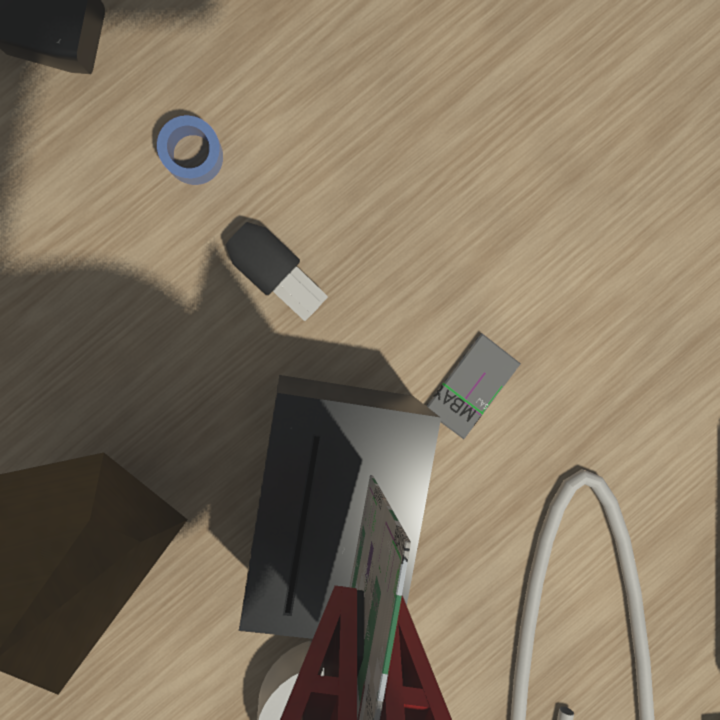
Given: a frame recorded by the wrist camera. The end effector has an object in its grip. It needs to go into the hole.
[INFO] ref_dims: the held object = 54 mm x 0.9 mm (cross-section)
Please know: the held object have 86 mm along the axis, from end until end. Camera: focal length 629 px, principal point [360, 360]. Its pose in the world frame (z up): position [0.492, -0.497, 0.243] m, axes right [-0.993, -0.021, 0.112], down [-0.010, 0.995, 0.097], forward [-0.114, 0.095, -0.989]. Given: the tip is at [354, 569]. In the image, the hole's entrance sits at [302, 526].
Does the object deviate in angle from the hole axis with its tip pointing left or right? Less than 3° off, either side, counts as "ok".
ok

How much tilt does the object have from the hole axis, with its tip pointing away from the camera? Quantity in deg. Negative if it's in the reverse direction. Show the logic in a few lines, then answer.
If it were straight, the object would be seen about 25° from end-on
It's seen about 15° from end-on
Its rear end leans 25 - 15 = 10° toward the camera, so its tip points away from the camera
=> 10

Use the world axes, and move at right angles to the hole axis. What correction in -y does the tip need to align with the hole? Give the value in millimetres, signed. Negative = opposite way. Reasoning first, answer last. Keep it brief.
Move right ≈ -12.9 mm, along [-0.99, -0.17, 0.00]
Move away from the camera ≈ -11.2 mm, along [-0.17, 0.99, 0.00]
y: -12.9 × -0.17 + -11.2 × 0.99 = -8.9 mm
=> 8.9

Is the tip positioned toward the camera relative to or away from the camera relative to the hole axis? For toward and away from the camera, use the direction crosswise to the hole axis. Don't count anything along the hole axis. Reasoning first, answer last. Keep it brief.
Tip at [354, 569], hole at [302, 526]
Gap along the axis ≈ 10.8 mm
Pushed straight in, it lands at [350, 554]
Its miss has a component of 36.0 px away from the camera
Scale that way ≈ 3.22 px/mm
Offset = 36.0 / 3.22 = 11.2 mm
=> Away

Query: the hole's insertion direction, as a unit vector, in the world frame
[0.00, 0.00, -1.00]

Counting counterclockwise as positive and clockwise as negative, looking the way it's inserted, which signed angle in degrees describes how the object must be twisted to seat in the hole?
2°

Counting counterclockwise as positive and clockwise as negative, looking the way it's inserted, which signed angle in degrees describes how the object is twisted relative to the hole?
-2°

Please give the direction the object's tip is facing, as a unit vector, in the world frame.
[-0.07, 0.16, -0.98]

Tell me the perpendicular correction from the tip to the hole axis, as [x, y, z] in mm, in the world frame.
[14.6, -8.9, 0.0]
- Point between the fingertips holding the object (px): [359, 617]
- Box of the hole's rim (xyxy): [285, 438, 319, 612]
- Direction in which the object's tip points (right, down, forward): [-0.05, 0.06, 1.00]
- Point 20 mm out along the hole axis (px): [303, 553]
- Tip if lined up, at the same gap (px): [303, 540]
